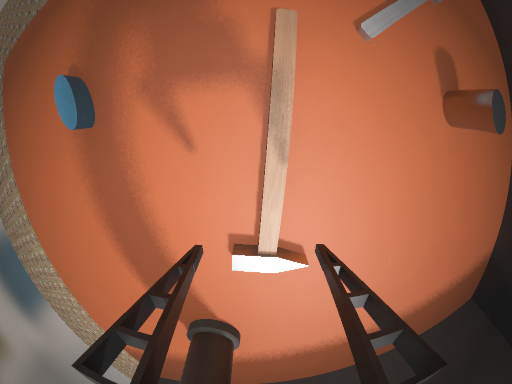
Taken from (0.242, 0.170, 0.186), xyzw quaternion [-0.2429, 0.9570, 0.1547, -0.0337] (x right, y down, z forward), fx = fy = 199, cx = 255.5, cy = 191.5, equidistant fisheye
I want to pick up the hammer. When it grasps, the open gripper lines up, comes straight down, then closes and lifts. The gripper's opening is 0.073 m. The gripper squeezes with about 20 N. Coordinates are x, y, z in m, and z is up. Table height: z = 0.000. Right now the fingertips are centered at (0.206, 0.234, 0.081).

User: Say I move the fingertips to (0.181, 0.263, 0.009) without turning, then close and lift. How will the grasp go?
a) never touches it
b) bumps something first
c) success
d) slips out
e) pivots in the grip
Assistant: c
